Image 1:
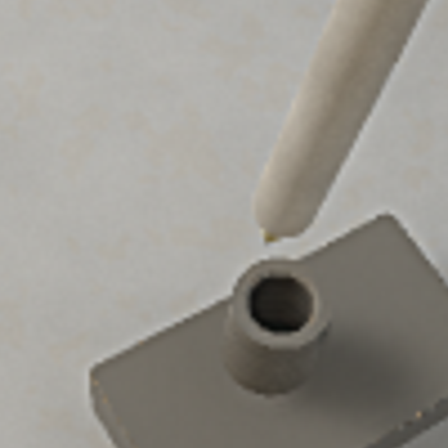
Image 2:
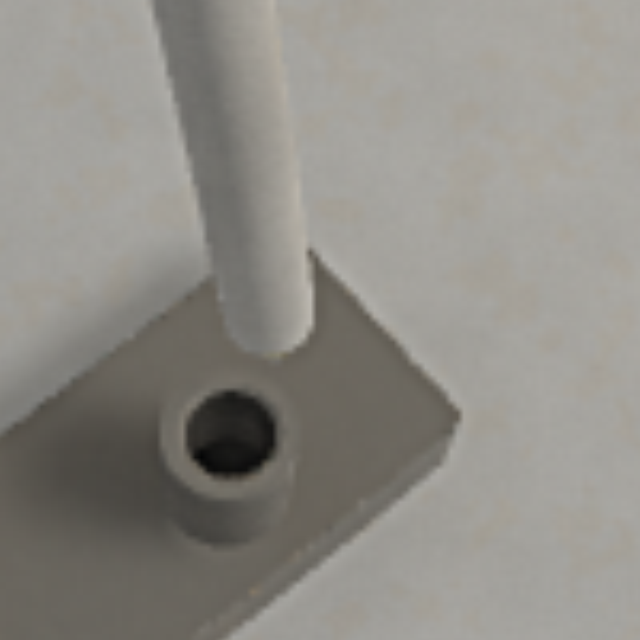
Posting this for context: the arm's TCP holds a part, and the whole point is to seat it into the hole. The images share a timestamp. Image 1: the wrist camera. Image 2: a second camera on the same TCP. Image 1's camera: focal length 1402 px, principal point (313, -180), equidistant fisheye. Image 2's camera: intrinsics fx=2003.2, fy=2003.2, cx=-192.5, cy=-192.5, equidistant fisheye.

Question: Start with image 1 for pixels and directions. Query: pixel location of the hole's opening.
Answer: (281, 302)
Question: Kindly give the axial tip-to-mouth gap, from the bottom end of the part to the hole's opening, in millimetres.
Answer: 26.0 mm
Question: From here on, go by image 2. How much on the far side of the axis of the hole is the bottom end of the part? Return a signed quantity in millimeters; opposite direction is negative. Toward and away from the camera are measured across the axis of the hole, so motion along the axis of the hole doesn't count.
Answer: 1.6
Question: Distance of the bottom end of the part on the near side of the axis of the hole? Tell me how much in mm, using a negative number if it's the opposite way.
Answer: -1.6
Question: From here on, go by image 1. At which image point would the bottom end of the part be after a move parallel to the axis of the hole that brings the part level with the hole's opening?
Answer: (253, 303)
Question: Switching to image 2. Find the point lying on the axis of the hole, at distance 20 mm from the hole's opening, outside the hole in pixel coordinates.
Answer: (233, 383)
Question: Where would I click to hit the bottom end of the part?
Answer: (276, 356)
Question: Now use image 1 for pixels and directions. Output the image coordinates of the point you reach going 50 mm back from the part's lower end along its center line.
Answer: (336, 97)
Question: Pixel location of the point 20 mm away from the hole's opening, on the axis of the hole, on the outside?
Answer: (294, 255)
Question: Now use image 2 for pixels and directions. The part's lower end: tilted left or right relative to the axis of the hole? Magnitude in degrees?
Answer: right, 6°
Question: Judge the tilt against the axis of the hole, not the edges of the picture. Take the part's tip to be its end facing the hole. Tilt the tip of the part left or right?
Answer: Left
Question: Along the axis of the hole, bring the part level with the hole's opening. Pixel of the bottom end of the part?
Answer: (269, 423)
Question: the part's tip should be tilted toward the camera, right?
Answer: no
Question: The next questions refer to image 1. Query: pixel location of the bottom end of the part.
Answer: (267, 241)
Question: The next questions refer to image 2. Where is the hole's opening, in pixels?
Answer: (230, 432)
